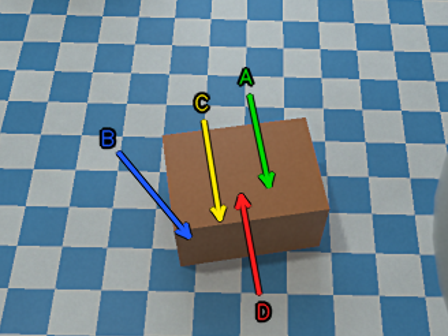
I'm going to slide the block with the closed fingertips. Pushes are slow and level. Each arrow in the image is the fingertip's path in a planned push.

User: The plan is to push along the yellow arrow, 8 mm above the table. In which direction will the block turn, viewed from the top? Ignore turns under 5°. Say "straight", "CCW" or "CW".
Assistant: CCW

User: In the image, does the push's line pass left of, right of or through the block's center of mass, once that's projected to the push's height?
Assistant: Left of it

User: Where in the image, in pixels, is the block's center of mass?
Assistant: (242, 192)

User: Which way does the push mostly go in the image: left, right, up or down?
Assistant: down
